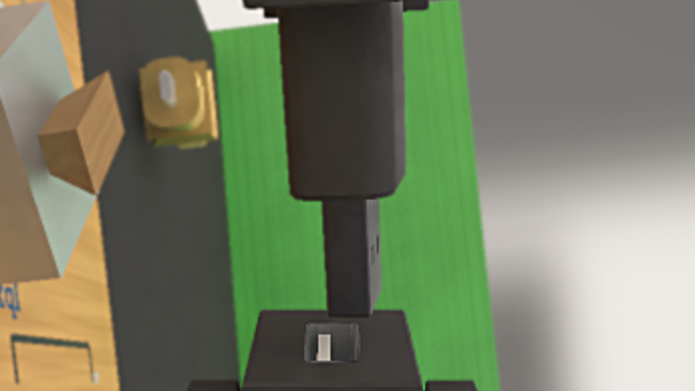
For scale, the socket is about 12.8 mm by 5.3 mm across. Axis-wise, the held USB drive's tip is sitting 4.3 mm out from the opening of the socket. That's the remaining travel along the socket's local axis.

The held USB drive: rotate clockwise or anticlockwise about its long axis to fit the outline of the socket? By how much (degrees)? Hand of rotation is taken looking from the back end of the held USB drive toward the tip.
Anticlockwise, 8°
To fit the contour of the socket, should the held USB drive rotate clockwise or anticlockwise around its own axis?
Anticlockwise
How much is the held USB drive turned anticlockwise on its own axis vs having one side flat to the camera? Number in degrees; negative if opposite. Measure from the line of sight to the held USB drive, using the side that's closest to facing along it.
-8
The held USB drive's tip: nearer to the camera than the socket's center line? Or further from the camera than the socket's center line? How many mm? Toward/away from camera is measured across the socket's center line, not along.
0.0 mm
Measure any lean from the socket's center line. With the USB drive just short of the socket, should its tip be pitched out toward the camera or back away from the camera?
Back away from the camera
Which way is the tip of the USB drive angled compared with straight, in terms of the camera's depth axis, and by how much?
Toward the camera, 2°
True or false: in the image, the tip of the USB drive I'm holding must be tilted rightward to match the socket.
False
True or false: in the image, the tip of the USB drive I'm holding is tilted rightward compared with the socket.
True
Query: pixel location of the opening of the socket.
[332, 341]
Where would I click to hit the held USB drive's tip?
[355, 303]
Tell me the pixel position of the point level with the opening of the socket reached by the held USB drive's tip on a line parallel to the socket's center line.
[355, 341]
